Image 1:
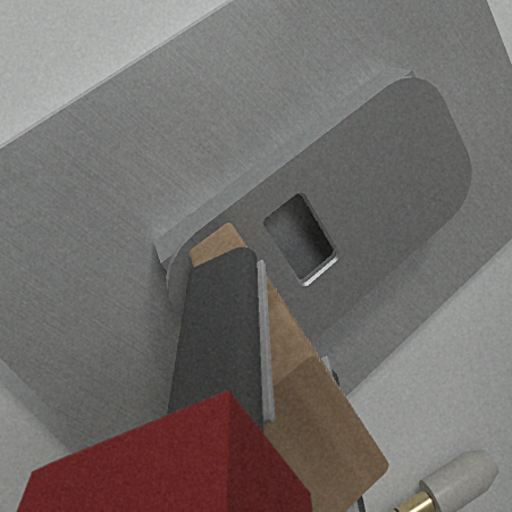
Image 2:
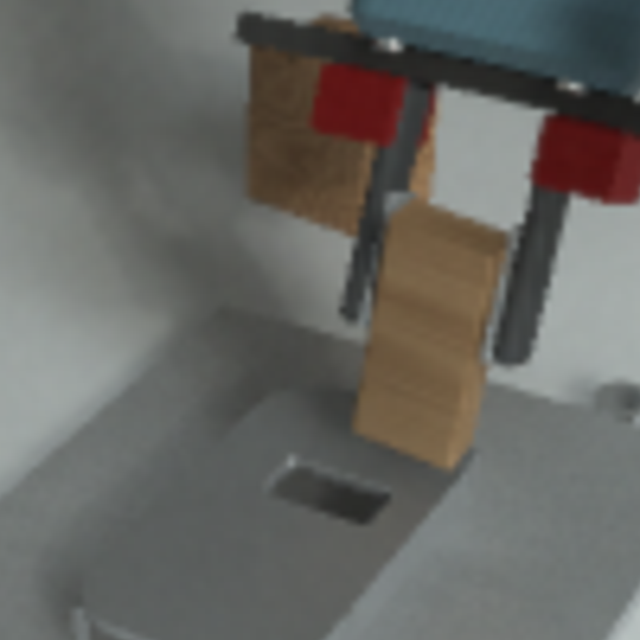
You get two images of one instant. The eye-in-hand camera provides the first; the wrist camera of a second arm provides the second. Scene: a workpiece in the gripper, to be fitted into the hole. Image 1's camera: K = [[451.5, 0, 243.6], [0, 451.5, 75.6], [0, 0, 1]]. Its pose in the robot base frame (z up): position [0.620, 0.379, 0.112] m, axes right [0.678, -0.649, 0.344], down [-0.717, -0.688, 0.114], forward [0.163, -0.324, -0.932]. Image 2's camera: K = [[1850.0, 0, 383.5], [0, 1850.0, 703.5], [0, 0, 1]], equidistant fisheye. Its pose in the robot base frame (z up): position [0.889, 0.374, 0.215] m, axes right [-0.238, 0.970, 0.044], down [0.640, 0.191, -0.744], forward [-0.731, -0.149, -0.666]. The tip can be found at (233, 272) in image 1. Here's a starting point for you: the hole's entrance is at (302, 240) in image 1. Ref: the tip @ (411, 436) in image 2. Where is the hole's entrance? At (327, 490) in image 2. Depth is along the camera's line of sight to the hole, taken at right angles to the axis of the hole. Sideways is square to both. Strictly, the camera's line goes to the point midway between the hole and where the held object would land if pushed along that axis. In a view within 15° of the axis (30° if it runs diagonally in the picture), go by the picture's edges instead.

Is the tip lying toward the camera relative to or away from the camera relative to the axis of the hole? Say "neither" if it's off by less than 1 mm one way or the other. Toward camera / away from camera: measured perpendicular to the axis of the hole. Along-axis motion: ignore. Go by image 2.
away

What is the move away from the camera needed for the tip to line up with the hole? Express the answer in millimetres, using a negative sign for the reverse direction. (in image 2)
-12.3

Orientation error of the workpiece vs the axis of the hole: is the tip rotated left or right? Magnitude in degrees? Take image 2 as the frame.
left, 6.3 degrees

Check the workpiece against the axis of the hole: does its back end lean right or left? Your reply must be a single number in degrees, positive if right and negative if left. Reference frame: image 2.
6.3
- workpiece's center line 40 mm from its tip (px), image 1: (304, 412)
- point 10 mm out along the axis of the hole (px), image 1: (323, 260)
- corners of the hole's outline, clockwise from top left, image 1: (262, 223), (301, 192), (339, 256), (303, 286)
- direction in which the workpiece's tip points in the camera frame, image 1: [-0.26, -0.05, 0.96]
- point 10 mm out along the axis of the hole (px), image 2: (329, 445)
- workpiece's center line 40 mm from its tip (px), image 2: (448, 251)
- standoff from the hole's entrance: 4.6 mm
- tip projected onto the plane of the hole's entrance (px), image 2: (410, 457)
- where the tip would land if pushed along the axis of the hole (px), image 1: (227, 262)

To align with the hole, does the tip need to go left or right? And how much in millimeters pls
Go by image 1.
right, 16.7 mm
